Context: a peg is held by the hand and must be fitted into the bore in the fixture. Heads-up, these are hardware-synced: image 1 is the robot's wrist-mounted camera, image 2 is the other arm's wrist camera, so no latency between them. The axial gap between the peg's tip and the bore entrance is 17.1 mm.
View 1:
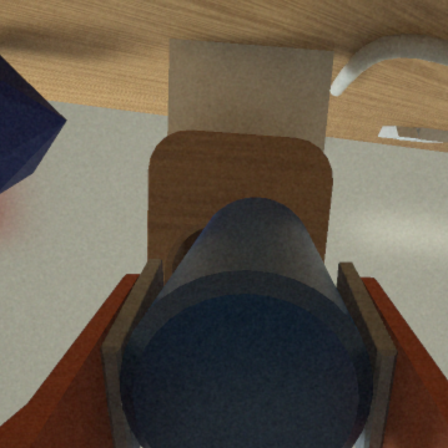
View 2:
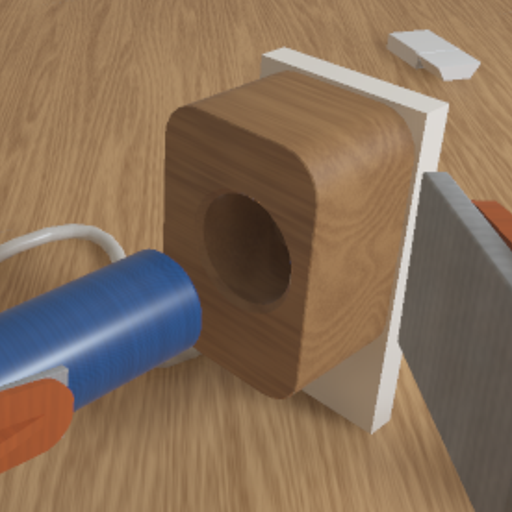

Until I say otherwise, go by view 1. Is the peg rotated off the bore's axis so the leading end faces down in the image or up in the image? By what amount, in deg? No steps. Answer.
2 degrees up
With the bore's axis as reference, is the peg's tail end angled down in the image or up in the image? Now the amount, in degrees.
2 degrees down
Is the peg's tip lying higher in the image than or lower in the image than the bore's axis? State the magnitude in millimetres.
10.9 mm higher
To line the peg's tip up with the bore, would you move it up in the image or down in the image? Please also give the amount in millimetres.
10.9 mm down
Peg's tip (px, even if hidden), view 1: [255, 252]
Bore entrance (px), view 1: [222, 277]
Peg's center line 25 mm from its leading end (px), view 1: [253, 276]
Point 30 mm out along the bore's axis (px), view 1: [214, 305]
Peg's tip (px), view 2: [168, 297]
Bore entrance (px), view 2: [240, 252]
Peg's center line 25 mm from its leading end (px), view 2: [94, 334]
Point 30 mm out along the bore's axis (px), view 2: [155, 295]
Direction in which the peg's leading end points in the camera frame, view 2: [0.73, -0.32, 0.60]
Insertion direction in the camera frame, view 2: [0.74, -0.34, 0.58]
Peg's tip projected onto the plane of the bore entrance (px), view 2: [213, 274]
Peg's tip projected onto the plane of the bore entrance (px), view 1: [255, 241]
